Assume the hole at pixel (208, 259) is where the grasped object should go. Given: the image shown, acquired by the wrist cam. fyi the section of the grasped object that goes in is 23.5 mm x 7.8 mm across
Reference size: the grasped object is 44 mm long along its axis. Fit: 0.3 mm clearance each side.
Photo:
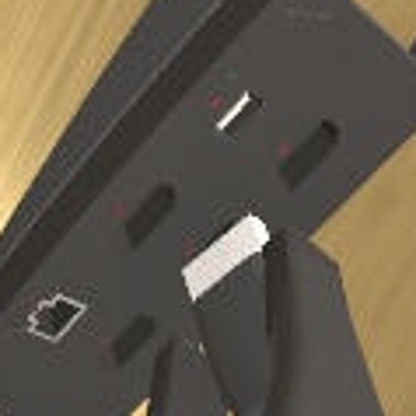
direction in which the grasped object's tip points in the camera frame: [-0.30, -0.80, 0.52]
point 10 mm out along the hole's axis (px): (219, 284)
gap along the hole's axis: 5.2 mm

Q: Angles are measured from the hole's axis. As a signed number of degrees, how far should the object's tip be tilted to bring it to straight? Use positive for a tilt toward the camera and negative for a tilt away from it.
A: -13°

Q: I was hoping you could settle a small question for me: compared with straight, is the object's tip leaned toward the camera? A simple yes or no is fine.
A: Yes

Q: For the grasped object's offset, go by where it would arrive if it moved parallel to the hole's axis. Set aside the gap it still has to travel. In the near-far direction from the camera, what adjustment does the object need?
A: Move it farther from the camera.

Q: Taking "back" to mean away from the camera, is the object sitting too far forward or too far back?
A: too far forward
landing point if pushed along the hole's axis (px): (219, 233)

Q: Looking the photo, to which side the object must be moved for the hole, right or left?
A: Left
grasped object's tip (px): (225, 246)
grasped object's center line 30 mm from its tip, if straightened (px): (262, 330)
